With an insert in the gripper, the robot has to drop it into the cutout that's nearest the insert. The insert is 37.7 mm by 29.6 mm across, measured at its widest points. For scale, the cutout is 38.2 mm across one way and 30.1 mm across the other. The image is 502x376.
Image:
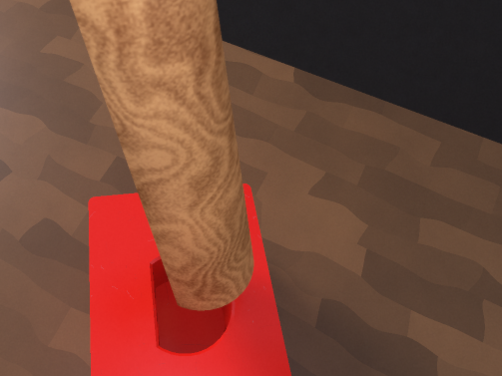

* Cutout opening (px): (183, 300)
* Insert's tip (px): (202, 262)
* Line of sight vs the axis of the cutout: 14.3°
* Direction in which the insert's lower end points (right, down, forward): [0.22, 0.74, 0.64]
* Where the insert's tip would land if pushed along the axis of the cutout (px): (200, 277)
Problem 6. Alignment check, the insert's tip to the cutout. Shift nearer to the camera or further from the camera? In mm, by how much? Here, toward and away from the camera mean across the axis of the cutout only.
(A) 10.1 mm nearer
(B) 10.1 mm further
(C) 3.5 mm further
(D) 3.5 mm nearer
A
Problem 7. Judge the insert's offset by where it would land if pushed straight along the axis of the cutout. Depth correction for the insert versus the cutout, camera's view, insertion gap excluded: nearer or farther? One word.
nearer
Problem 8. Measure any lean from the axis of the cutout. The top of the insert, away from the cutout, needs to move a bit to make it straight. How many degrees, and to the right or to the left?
11.9° to the right
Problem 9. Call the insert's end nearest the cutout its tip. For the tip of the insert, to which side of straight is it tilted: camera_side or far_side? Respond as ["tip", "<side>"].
["tip", "camera_side"]
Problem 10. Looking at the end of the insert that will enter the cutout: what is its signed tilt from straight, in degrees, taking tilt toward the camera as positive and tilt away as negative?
13.0°
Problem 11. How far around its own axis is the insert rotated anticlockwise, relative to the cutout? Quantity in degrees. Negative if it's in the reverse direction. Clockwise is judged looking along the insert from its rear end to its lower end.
0.0
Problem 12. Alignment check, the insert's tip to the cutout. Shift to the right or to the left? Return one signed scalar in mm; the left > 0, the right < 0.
5.8
